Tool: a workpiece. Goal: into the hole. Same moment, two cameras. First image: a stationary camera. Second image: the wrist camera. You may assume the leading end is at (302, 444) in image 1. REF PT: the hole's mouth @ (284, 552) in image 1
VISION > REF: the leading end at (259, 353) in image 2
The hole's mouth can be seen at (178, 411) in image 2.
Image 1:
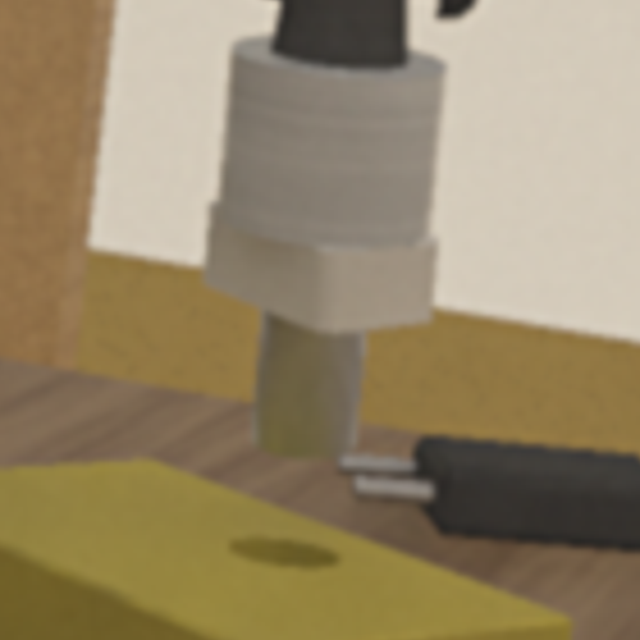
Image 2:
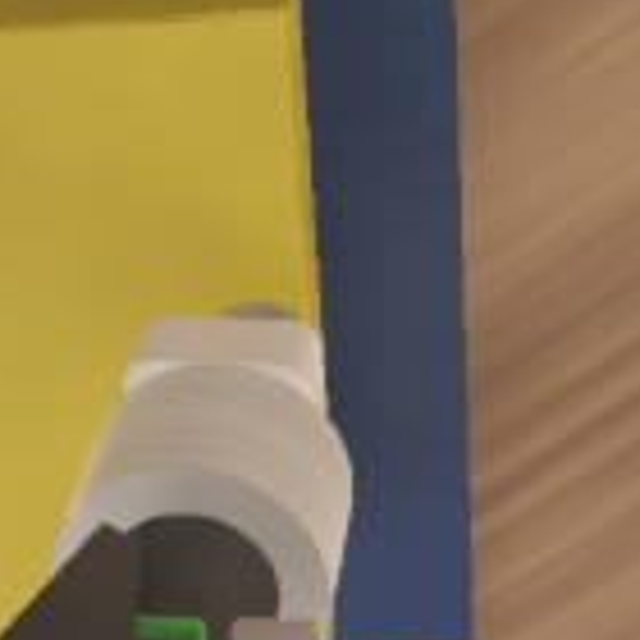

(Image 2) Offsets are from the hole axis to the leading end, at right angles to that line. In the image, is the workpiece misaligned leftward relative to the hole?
No
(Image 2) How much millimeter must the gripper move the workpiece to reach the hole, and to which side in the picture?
8.8 mm to the left
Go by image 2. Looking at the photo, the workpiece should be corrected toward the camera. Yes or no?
No
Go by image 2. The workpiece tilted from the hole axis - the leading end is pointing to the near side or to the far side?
near side
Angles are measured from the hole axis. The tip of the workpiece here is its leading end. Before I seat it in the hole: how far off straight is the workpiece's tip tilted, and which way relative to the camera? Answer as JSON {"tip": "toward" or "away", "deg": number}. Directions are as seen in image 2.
{"tip": "toward", "deg": 4}
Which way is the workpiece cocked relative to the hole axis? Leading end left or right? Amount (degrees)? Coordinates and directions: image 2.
right, 4 degrees
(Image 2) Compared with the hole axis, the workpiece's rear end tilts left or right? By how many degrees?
left, 4 degrees
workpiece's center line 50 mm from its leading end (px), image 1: (337, 76)
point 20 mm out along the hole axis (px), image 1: (303, 401)
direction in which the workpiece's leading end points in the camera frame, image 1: [-0.10, 0.96, 0.28]
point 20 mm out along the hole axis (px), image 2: (165, 482)
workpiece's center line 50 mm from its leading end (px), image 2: (194, 577)
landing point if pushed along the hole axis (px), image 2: (263, 317)
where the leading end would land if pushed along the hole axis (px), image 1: (292, 524)
